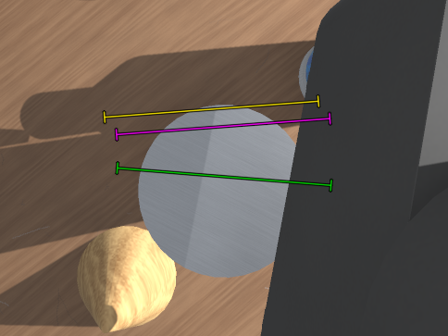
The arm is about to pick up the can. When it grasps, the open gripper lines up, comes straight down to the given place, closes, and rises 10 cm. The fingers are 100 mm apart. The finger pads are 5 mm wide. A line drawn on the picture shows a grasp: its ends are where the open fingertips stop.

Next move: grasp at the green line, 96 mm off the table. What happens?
It's held firmly, and lifts cleanly.
